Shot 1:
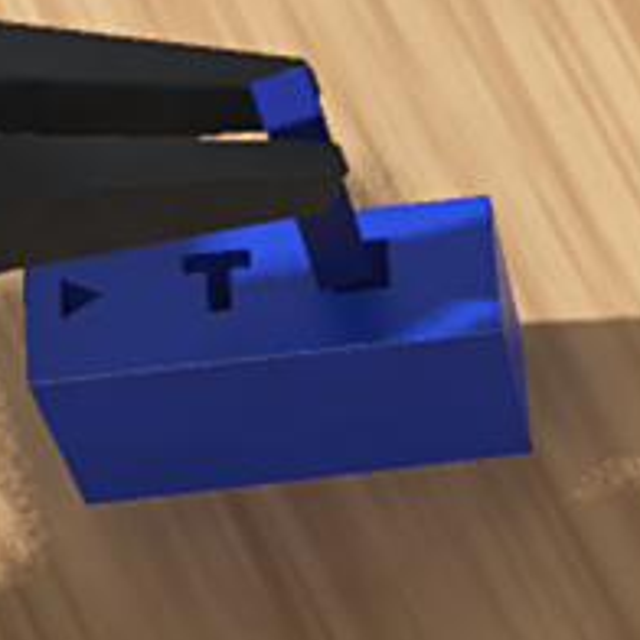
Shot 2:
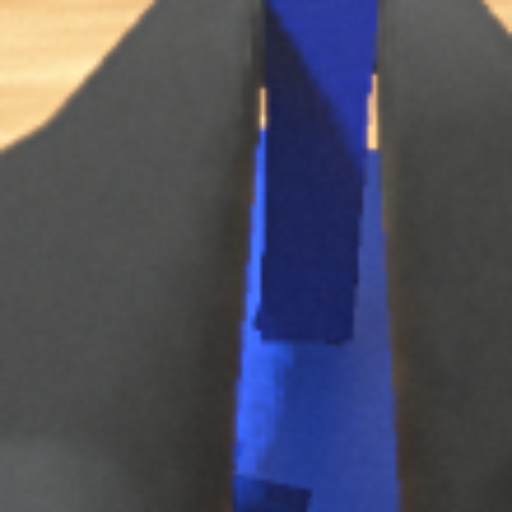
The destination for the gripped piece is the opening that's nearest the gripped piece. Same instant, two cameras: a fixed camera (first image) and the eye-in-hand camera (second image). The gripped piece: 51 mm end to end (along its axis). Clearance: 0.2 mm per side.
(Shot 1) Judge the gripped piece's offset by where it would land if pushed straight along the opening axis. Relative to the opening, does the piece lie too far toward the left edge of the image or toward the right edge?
It lies too far toward the left edge.

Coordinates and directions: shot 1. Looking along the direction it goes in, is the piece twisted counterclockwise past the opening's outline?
Yes.
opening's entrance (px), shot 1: [360, 265]
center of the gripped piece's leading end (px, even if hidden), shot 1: [339, 262]
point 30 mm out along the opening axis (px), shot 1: [330, 170]
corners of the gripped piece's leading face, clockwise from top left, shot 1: [307, 248], [356, 233], [370, 275], [322, 290]
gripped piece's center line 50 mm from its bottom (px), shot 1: [287, 100]
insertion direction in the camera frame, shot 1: [-0.03, 0.40, 0.92]
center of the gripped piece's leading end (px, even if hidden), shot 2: [306, 306]
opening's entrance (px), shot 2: [306, 299]
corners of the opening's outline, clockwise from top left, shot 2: [274, 255], [360, 272], [341, 346], [251, 328]
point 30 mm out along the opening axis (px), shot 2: [311, 97]
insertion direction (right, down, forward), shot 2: [-0.04, 0.74, 0.67]
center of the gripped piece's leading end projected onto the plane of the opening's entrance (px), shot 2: [306, 324]
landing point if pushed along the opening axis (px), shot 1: [342, 271]
